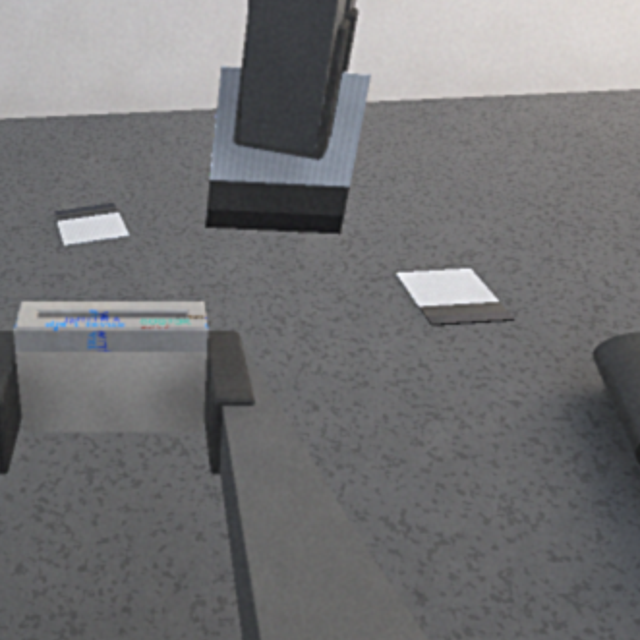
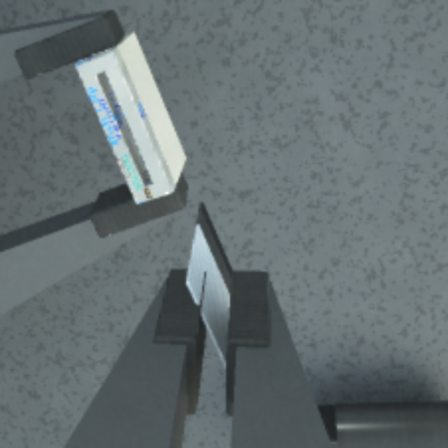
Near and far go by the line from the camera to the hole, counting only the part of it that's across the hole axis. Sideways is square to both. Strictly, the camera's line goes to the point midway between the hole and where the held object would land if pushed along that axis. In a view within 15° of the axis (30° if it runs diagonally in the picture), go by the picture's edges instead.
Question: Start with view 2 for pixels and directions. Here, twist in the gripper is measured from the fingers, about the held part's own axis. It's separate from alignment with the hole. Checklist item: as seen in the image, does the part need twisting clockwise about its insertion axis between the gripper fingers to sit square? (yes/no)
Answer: Yes

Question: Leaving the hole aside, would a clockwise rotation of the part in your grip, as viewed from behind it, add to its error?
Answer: No

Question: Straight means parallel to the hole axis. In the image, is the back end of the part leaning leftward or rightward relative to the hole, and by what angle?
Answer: Rightward, 2°

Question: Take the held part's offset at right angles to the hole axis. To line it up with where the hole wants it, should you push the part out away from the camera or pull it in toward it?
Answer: Pull in

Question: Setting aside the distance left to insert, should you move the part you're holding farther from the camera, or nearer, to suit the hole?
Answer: Nearer

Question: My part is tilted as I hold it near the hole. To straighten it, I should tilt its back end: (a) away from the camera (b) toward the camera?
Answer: b

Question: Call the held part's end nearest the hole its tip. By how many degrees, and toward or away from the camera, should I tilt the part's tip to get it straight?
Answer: 2 degrees, away from the camera.

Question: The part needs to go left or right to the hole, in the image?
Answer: Left

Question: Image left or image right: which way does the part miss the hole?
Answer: Image right
